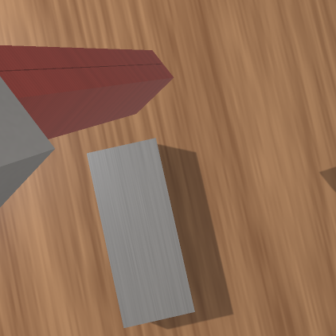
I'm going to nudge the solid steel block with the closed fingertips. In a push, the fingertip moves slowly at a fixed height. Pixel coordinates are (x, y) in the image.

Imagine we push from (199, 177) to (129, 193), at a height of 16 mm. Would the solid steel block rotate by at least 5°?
Yes.
